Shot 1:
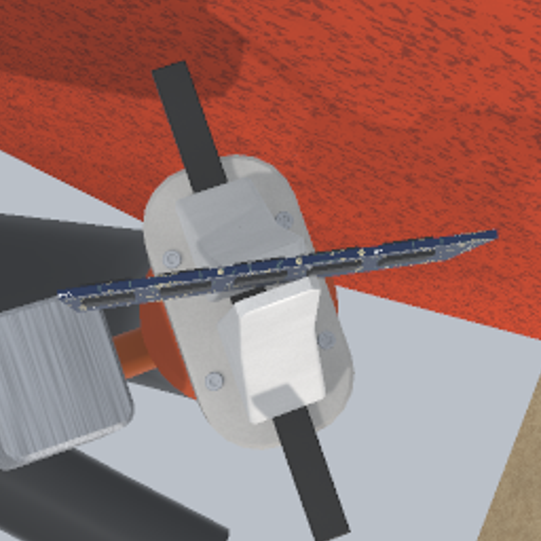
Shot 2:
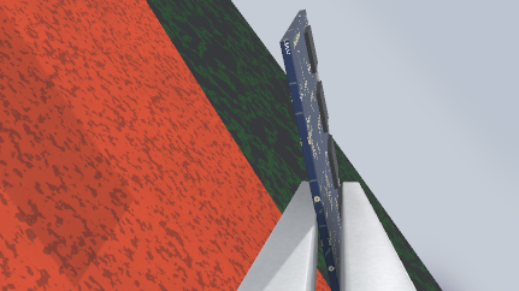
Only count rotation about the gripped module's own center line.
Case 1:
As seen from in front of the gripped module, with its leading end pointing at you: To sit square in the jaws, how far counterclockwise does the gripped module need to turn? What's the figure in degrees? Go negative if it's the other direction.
+12

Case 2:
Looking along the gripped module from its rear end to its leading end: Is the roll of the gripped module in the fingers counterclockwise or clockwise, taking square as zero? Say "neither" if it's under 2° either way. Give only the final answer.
counterclockwise

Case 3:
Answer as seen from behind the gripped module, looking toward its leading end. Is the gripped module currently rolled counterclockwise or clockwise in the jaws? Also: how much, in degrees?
12° counterclockwise

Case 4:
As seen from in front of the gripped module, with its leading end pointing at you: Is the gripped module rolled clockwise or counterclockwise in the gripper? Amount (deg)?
12° clockwise
